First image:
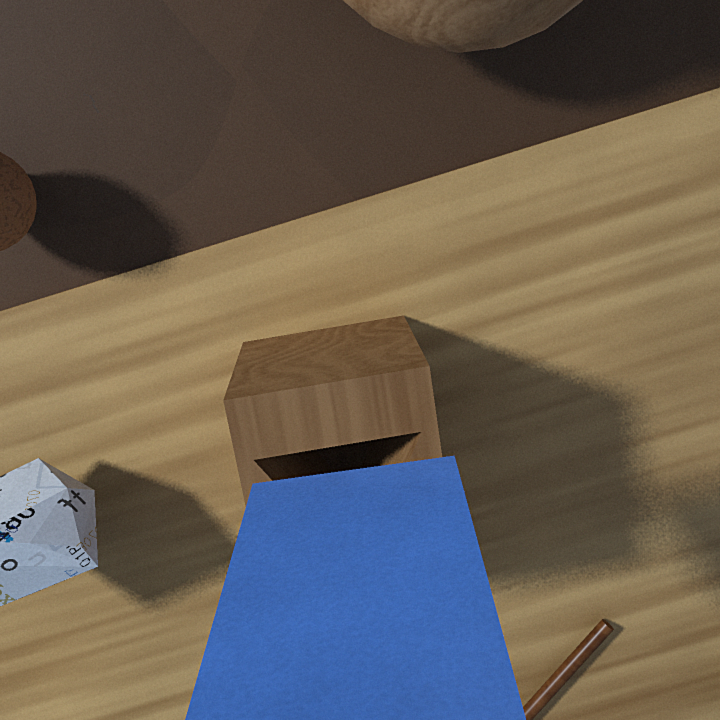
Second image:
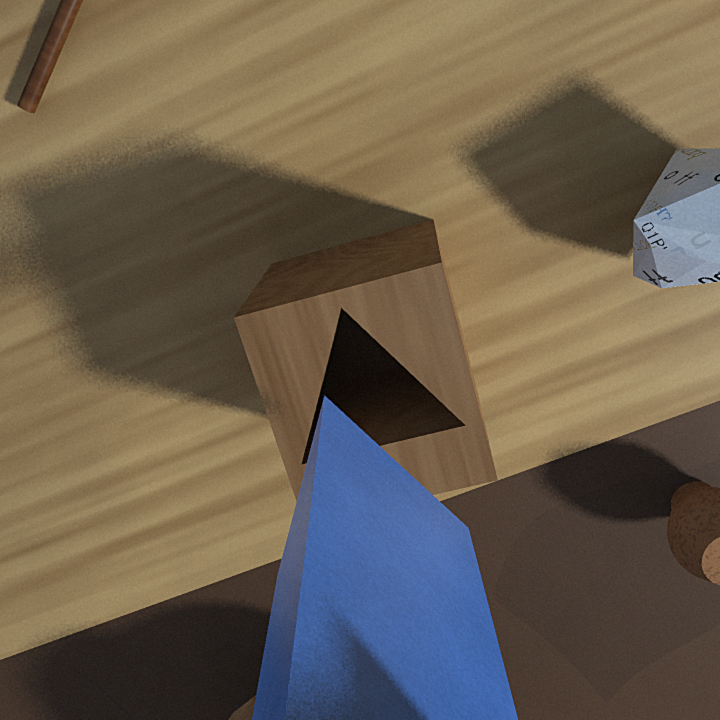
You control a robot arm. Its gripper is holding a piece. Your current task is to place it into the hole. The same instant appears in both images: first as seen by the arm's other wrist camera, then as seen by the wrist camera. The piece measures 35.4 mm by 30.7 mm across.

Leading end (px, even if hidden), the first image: x=361, y=519
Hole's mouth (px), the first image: x=345, y=490
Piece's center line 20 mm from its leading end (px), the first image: x=361, y=579
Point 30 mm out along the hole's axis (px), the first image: x=351, y=558
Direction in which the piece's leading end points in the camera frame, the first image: [0.00, -0.29, 0.96]
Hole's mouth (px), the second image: x=369, y=401
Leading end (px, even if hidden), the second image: x=356, y=498
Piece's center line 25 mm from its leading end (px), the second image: x=356, y=573
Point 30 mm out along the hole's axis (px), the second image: x=362, y=465
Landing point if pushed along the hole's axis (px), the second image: x=364, y=433
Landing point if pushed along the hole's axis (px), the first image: x=354, y=459

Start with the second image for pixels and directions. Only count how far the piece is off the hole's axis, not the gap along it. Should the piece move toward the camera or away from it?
toward

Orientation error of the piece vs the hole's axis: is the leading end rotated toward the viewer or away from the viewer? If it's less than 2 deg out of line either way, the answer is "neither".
Away

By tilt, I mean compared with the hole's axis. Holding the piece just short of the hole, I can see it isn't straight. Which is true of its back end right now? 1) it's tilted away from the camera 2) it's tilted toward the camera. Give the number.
2

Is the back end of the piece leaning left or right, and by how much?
Right, 3°

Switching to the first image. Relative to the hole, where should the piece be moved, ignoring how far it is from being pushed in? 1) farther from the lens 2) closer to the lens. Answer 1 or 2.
1

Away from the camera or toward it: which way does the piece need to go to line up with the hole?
away

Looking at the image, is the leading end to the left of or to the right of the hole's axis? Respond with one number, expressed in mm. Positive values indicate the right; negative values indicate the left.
2.6

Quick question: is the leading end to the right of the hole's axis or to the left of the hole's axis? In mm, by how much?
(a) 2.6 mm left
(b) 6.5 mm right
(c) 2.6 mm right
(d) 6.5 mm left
c
